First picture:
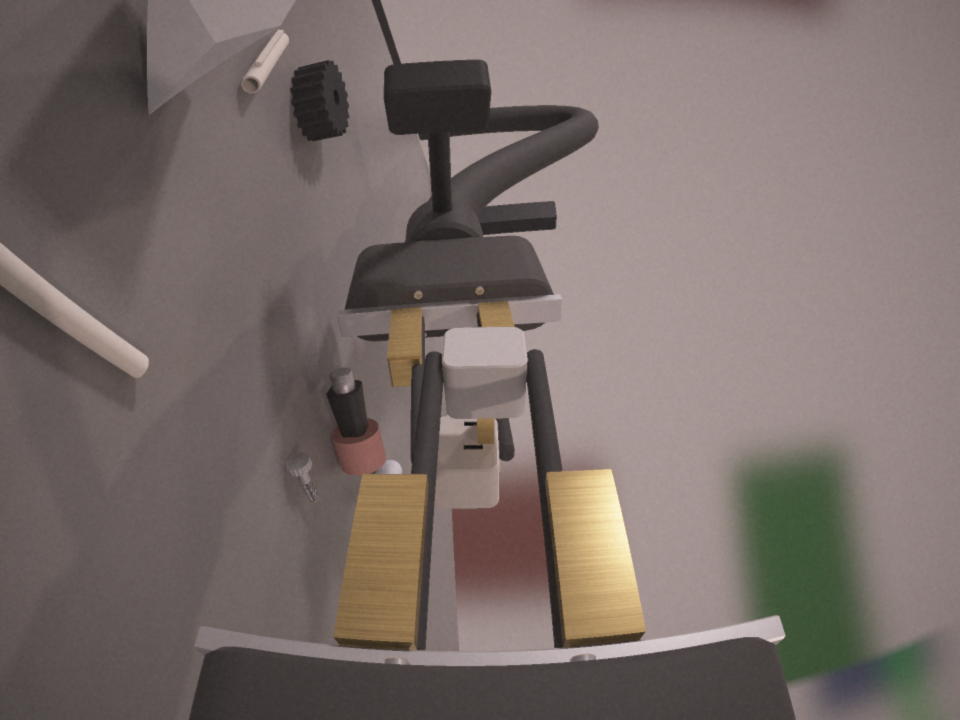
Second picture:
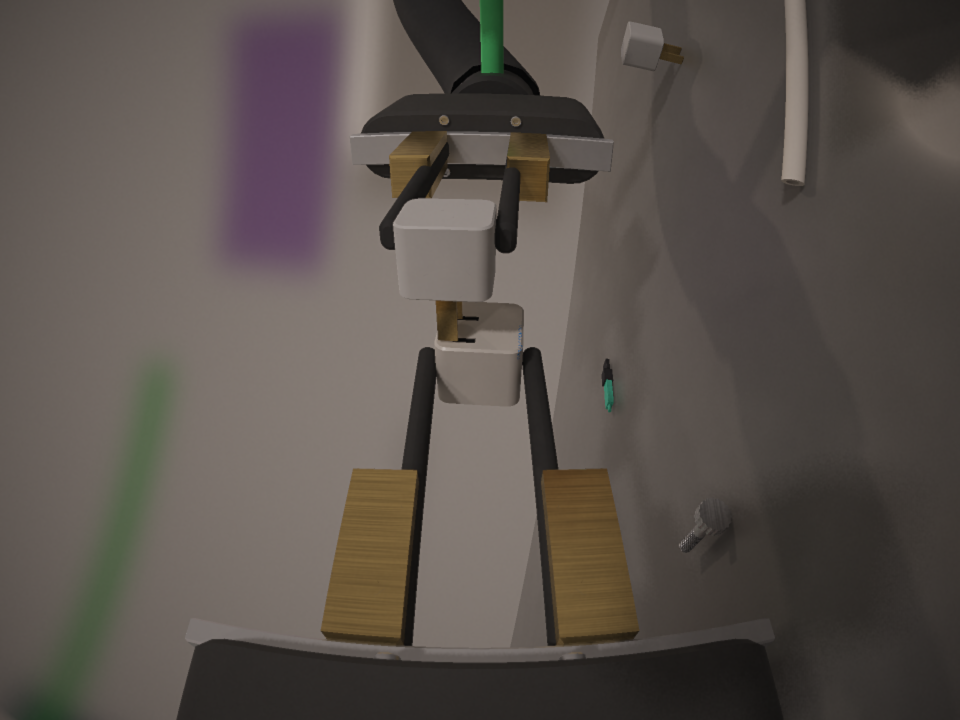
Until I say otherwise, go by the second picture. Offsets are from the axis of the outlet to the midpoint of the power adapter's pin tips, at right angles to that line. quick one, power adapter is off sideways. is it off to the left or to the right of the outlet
to the left
